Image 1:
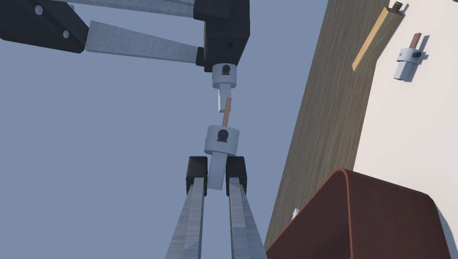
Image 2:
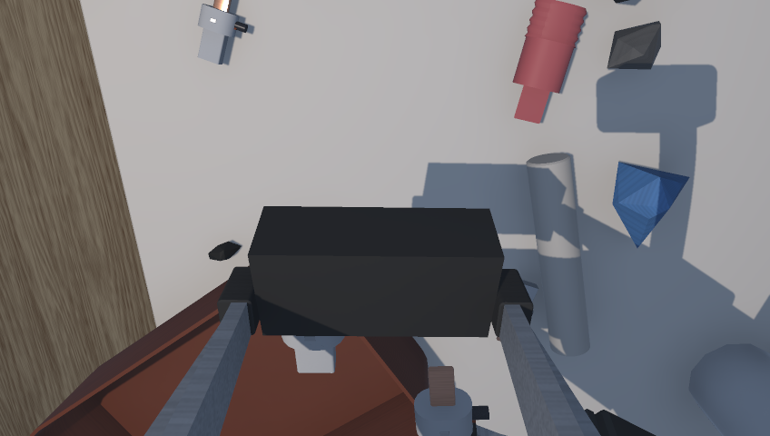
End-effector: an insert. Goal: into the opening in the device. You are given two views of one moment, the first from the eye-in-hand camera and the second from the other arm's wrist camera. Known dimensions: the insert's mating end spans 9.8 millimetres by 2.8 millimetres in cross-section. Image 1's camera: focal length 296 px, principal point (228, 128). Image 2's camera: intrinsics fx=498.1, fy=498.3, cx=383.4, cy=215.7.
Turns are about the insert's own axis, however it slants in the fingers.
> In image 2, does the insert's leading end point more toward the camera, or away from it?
Toward
